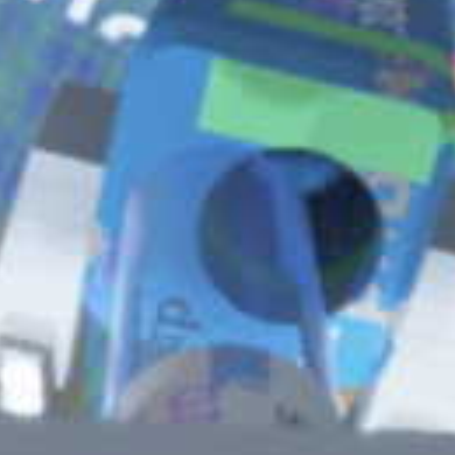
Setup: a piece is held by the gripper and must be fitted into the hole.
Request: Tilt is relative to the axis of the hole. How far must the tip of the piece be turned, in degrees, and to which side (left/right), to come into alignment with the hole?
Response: 5.7 degrees, right
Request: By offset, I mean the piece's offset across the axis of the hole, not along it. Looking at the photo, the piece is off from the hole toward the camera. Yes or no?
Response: Yes
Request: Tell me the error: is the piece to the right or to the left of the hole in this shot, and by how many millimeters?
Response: To the left, 8 millimeters
